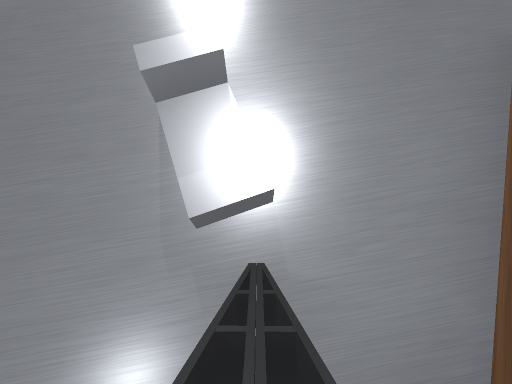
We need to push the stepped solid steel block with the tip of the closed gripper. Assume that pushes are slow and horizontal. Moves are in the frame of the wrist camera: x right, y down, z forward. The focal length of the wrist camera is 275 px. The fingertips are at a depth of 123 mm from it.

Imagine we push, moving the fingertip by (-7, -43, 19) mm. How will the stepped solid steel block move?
It slides, and turns counterclockwise by about 5° (seen from above).

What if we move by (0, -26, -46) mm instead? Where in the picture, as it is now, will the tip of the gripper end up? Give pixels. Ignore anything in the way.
(256, 226)

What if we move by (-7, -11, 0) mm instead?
(241, 246)
